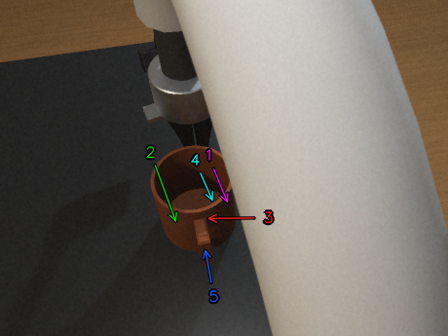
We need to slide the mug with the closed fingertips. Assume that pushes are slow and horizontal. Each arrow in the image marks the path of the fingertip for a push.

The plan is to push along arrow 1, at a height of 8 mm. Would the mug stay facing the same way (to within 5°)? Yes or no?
No
